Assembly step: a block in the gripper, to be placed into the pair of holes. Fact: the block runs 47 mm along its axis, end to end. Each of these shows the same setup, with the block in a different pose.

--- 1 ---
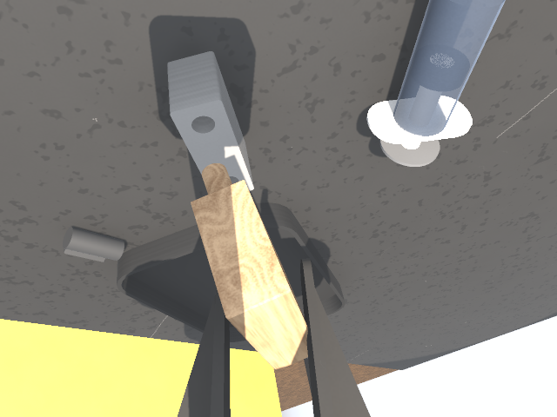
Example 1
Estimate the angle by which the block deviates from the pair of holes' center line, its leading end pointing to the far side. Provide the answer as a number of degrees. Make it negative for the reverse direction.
3
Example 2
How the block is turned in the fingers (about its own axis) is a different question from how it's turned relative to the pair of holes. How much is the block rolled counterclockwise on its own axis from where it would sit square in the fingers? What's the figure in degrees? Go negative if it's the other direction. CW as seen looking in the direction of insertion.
12
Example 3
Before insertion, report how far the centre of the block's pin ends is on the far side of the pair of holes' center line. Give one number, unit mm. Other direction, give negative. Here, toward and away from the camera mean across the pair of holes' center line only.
-7
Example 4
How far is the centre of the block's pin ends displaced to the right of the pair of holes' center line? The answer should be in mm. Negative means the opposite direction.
2
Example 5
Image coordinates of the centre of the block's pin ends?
(230, 202)
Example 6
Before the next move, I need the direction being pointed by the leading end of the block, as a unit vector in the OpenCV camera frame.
[-0.35, -0.75, 0.56]

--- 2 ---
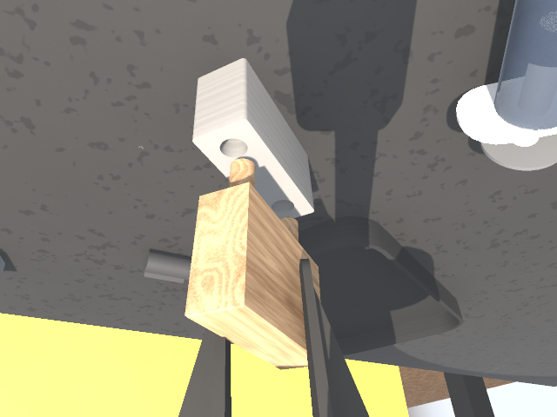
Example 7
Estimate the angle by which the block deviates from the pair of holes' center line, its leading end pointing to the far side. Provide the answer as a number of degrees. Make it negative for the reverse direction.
0
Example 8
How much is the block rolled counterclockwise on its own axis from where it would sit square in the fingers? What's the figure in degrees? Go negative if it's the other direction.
24
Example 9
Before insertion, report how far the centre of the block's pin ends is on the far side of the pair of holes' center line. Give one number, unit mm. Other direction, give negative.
5
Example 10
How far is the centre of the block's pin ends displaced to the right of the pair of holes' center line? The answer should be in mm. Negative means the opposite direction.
2
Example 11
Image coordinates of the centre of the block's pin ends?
(267, 196)
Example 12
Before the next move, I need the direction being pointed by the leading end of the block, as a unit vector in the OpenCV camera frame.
[-0.01, -0.82, 0.57]

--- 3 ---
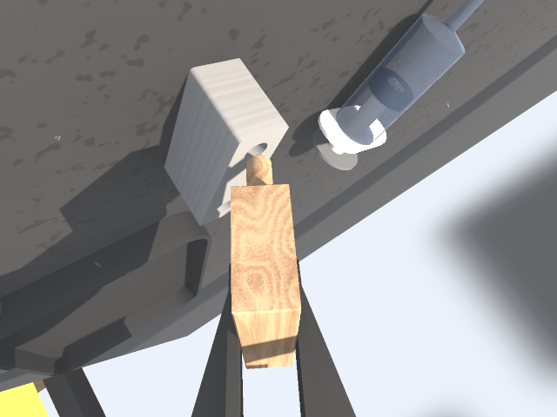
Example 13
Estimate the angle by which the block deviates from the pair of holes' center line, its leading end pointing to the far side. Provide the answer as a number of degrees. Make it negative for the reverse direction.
23
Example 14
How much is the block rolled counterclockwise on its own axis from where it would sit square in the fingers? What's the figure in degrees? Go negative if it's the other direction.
0
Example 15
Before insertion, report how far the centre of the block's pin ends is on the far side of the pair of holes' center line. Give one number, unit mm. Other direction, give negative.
2
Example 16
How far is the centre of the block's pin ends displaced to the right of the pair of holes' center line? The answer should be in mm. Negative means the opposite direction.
3
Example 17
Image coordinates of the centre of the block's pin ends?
(260, 195)
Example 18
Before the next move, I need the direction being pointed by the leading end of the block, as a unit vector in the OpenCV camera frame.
[-0.07, -0.84, 0.54]

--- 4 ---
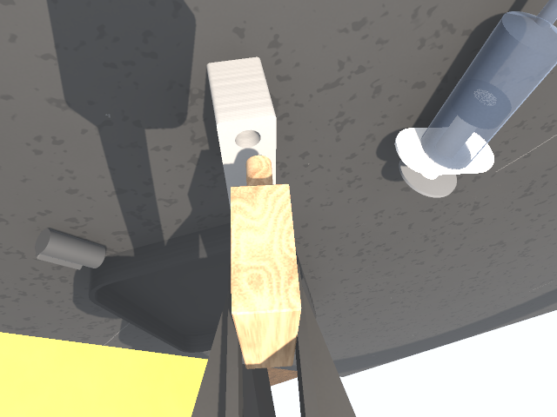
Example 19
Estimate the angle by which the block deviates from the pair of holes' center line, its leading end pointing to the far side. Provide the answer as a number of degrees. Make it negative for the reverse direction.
1
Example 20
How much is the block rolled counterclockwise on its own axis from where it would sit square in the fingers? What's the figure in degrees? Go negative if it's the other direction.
0
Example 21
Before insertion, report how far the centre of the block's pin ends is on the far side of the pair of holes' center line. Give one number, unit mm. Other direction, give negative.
-2
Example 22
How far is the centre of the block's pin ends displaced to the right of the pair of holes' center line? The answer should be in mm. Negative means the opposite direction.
2
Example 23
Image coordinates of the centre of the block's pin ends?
(260, 195)
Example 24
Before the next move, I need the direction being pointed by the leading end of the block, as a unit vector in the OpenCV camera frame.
[-0.07, -0.84, 0.54]

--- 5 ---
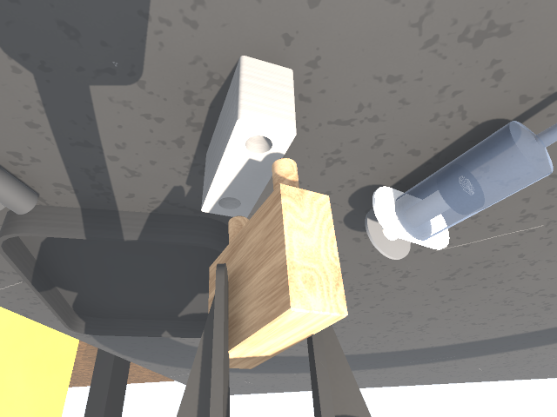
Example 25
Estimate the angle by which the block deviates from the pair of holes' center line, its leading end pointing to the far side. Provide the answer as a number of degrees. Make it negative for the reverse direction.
1
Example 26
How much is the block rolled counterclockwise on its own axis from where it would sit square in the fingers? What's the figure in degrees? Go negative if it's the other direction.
-27
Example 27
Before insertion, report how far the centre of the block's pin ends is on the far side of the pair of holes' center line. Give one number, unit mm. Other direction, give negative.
2
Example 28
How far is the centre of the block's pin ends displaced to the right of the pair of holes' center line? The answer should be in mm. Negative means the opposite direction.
5
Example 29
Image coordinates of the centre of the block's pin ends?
(259, 195)
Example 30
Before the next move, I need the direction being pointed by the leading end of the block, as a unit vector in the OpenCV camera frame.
[-0.07, -0.84, 0.54]

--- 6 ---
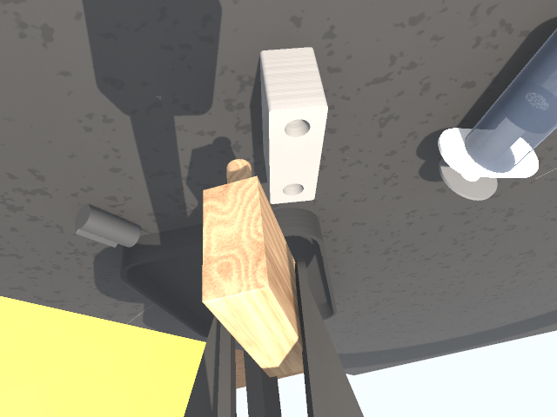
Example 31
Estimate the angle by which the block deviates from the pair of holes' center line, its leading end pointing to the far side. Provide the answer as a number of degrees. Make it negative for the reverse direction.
9
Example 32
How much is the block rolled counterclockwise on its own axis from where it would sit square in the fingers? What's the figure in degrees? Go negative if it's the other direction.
15
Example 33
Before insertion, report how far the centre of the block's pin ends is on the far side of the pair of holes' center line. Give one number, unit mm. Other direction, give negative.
1
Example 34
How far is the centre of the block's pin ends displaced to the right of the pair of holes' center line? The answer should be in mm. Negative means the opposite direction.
-15
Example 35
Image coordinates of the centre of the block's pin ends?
(255, 201)
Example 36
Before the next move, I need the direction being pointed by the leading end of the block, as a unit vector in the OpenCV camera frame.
[-0.11, -0.76, 0.65]

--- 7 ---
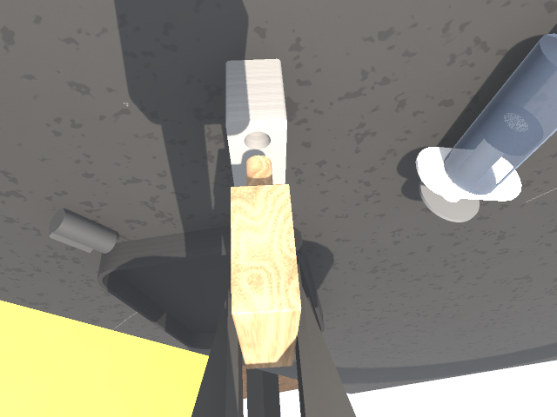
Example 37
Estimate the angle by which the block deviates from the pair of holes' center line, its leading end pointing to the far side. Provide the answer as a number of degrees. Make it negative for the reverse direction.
0
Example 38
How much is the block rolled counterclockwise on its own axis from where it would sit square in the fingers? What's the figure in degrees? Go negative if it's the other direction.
0
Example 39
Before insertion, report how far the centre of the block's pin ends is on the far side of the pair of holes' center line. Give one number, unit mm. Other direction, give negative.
0
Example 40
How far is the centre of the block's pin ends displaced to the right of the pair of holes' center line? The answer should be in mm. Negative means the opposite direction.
0
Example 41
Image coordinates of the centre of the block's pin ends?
(260, 195)
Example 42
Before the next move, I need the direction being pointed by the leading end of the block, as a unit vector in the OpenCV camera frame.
[-0.07, -0.84, 0.54]
